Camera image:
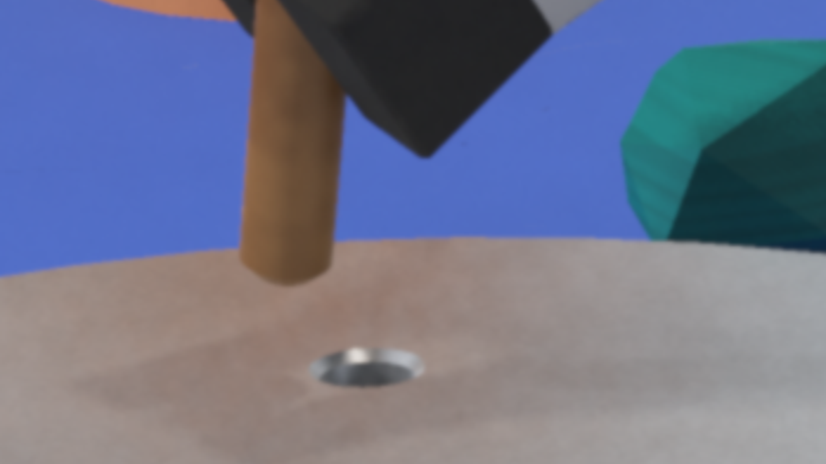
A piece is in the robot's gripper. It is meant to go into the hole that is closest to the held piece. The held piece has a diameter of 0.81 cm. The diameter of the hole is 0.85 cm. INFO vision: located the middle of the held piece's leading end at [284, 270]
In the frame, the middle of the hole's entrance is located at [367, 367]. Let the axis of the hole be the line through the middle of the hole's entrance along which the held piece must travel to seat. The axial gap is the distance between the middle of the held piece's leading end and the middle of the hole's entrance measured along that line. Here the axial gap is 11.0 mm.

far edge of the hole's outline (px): [365, 352]
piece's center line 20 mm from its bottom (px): [301, 60]
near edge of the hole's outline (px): [368, 383]
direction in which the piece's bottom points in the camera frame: [-0.13, 0.85, 0.50]
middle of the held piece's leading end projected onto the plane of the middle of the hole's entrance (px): [291, 390]
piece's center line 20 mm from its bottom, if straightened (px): [272, 44]
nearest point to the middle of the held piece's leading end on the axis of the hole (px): [361, 249]
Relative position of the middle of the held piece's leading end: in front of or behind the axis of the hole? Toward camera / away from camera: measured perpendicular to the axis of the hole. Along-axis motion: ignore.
in front
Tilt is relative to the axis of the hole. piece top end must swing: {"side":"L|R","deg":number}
{"side":"L","deg":7}
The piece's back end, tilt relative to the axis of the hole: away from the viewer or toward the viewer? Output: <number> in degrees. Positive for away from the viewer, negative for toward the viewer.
-11
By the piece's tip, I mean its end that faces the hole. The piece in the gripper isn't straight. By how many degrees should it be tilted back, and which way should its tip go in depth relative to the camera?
11°, tip toward the camera
